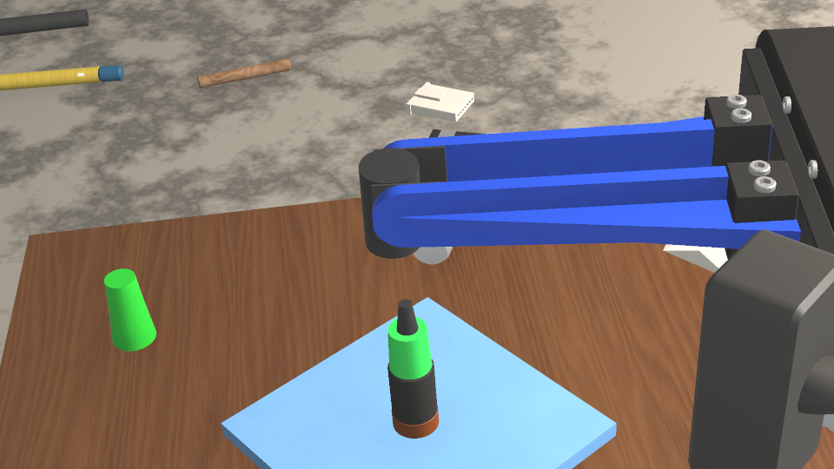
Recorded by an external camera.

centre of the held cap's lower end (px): (394, 240)
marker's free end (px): (405, 303)
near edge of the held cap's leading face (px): (395, 259)
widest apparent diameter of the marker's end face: 13 px
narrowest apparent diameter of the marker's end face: 8 px
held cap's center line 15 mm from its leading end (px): (391, 201)
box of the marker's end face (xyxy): [398, 299, 411, 307]
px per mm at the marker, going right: 3.1
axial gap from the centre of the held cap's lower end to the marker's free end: 28.3 mm
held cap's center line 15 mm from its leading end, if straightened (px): (390, 200)
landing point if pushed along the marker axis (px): (400, 312)
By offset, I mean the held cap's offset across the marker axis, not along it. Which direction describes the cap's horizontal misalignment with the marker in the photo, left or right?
Left
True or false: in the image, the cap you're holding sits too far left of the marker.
True
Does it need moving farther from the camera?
Yes.
